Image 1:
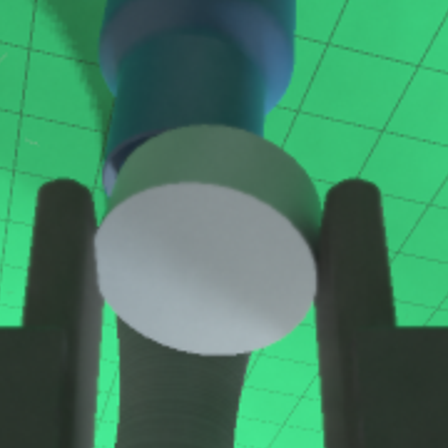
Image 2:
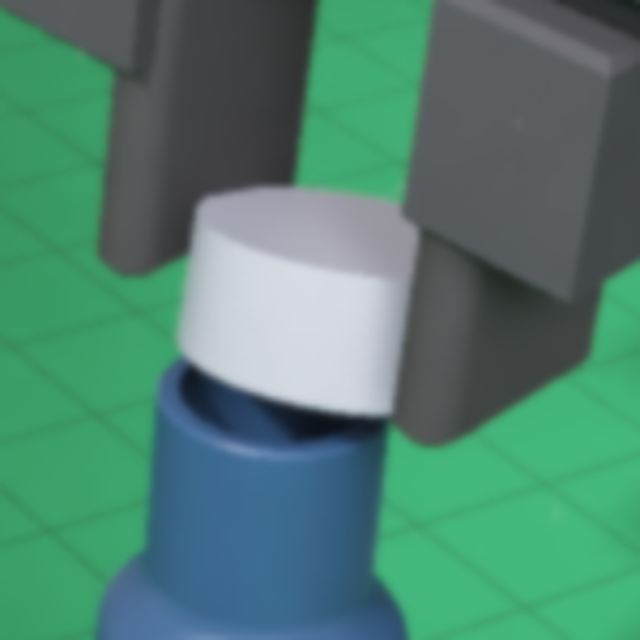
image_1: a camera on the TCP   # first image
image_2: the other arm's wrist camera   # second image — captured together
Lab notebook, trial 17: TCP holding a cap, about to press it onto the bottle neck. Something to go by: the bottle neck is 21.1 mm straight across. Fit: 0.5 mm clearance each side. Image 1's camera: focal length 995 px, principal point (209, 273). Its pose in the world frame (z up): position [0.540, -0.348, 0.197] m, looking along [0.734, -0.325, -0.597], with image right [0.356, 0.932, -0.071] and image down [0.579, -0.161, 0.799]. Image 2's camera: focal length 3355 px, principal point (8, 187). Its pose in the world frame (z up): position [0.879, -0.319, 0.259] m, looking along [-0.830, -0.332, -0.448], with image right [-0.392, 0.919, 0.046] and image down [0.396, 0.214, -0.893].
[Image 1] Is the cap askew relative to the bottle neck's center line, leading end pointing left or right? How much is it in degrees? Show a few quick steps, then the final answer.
Leading end at (216, 213)
10 mm back along its center line: (205, 264)
If it were straight, that would be at (211, 276)
The difference has a component of 7.4 px left
At about 8.22 px/mm, that's 7.4 / 8.22 = 0.9 mm
Its tail end leans asin(0.9 / 10) = 5° that way, so its leading end points right
=> 5° right

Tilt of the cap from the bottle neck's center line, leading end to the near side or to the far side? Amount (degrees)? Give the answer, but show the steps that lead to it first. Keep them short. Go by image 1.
Leading end at (216, 213)
10 mm back along its center line: (205, 264)
If it were straight, that would be at (211, 276)
The difference has a component of 9.7 px to the near side
At about 4.94 px/mm, that's 9.7 / 4.94 = 2.0 mm
Its tail end leans asin(2.0 / 10) = 12° that way, so its leading end points to the far side
=> 12° to the far side
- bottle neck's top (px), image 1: (180, 187)
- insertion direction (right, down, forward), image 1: [0.07, -0.80, 0.60]
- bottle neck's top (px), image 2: (274, 393)
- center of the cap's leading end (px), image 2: (329, 363)
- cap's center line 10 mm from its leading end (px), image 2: (347, 255)
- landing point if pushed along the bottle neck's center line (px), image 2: (324, 411)
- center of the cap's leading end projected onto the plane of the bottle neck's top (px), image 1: (219, 185)
